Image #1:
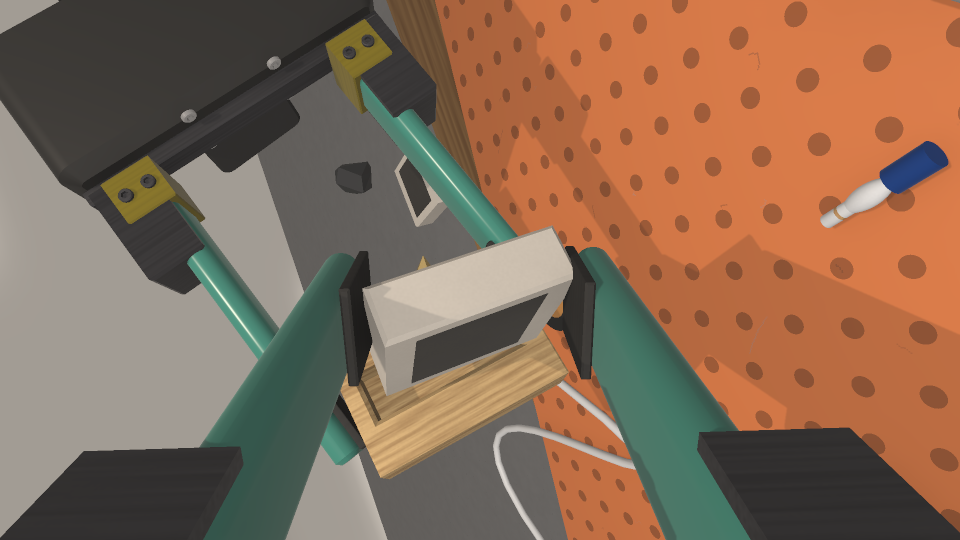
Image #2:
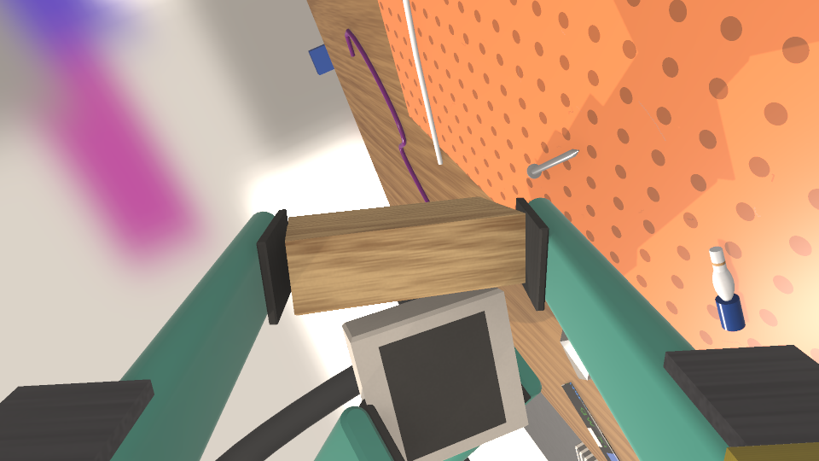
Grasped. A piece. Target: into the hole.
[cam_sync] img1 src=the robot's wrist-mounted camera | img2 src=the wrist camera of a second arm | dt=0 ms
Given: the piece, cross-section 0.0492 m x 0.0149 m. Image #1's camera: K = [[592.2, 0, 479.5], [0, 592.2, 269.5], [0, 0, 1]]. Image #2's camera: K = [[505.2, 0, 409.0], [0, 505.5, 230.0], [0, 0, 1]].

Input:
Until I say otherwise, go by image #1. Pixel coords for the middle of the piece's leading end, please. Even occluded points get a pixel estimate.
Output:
x=454, y=344
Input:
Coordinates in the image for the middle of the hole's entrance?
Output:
x=439, y=358
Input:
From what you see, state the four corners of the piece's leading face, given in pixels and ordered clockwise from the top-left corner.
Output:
x=374, y=352, x=514, y=301, x=531, y=337, x=388, y=392
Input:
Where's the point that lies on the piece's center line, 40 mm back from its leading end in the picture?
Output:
x=470, y=295
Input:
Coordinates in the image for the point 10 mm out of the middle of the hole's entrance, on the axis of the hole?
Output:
x=437, y=351
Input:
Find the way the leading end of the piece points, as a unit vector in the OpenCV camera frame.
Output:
[-0.13, 0.41, 0.90]
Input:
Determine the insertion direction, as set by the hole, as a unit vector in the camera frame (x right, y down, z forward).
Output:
[-0.01, 0.35, 0.94]
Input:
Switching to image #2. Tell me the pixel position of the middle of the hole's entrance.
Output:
x=401, y=284
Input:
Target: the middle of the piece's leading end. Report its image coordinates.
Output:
x=421, y=305
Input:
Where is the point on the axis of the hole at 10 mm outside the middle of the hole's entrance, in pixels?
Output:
x=404, y=315
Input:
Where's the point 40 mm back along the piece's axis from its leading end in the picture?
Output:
x=446, y=417
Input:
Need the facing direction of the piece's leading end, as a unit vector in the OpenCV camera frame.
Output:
[-0.21, -0.95, -0.23]
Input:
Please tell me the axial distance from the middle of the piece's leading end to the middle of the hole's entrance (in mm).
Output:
7.7 mm
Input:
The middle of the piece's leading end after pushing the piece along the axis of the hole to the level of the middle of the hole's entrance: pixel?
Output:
x=419, y=281
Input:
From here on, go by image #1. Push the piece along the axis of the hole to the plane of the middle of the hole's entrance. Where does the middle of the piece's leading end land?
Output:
x=455, y=350
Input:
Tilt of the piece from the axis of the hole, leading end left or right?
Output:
left
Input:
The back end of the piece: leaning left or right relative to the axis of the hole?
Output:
right
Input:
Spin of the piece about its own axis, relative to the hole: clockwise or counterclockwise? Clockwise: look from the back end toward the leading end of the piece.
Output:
clockwise
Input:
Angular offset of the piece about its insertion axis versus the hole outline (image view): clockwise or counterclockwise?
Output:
clockwise
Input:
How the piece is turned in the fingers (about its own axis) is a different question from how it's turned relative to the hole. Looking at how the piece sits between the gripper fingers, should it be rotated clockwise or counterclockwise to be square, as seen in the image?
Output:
Clockwise
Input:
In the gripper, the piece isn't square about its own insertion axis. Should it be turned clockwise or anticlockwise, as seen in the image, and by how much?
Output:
clockwise, 22°
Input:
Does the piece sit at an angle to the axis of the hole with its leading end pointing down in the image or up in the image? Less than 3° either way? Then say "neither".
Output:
down
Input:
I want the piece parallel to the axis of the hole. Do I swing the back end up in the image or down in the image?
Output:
down
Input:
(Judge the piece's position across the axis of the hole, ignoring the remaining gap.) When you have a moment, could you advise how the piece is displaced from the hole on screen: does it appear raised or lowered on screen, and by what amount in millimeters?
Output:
Raised, 2.5 mm
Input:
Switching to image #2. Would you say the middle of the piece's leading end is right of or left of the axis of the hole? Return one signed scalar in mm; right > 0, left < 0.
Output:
5.5
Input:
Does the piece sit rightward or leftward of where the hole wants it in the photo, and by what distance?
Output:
Rightward, 5.5 mm
